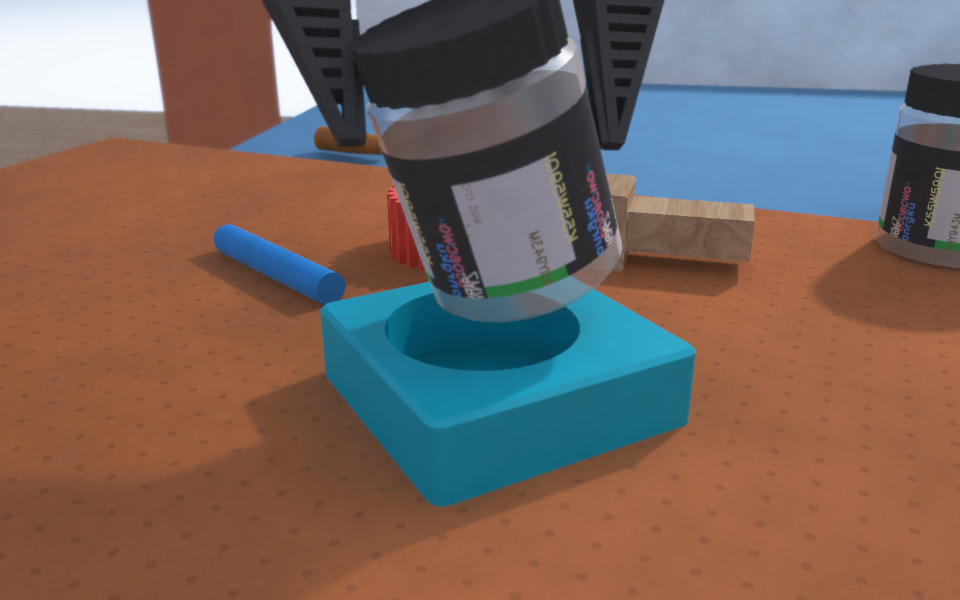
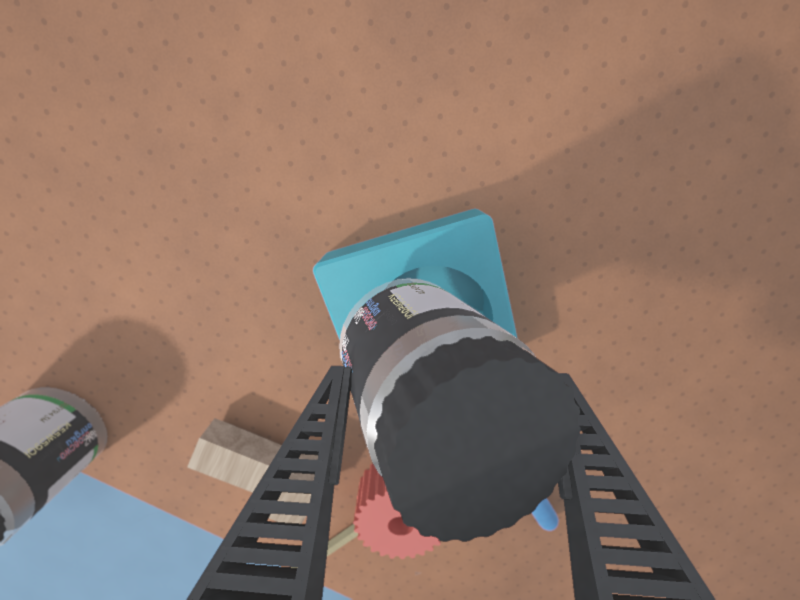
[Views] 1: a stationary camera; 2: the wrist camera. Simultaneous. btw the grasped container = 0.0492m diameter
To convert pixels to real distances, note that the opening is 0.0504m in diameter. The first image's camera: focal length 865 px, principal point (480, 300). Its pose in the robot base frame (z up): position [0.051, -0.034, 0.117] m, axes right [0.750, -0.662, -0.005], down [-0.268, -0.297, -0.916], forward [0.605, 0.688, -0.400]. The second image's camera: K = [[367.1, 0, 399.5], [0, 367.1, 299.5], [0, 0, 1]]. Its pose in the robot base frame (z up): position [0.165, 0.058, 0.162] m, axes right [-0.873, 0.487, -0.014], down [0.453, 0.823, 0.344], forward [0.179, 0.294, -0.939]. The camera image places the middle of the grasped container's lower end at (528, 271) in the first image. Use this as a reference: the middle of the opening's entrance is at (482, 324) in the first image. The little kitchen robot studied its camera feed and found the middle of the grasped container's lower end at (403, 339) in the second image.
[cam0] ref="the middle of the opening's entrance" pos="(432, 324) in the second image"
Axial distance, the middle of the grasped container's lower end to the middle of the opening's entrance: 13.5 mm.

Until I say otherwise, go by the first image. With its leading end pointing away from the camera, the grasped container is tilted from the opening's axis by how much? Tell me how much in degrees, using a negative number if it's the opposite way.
7
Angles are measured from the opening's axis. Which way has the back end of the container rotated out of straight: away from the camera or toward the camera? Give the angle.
Toward the camera, 7°
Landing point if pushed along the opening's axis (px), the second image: (403, 325)
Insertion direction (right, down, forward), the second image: [0.01, -0.34, 0.94]
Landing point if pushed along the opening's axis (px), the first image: (527, 319)
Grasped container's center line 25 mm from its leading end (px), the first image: (502, 183)
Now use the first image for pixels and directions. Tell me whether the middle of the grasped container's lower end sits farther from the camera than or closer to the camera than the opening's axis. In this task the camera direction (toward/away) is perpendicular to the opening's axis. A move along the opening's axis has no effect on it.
Farther
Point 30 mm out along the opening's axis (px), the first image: (481, 213)
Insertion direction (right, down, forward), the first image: [0.01, 0.92, 0.40]
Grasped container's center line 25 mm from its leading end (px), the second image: (425, 369)
